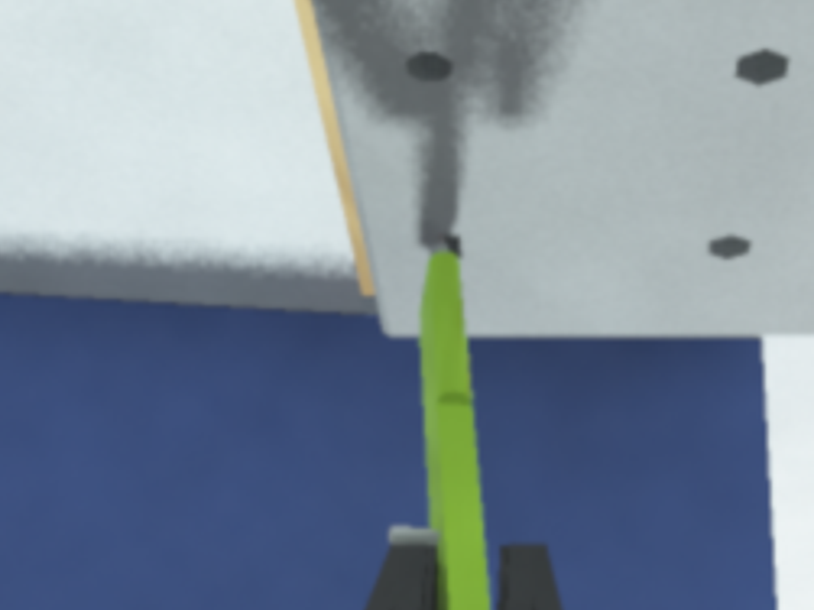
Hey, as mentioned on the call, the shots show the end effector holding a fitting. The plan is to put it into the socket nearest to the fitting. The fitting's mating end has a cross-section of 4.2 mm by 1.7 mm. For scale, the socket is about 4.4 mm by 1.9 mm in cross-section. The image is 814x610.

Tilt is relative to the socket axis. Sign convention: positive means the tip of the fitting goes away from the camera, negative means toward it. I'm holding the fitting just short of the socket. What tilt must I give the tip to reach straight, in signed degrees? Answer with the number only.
-24
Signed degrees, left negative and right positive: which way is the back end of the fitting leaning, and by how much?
+4°
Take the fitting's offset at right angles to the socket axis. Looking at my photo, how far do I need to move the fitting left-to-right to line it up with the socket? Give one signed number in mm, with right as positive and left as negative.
+1 mm
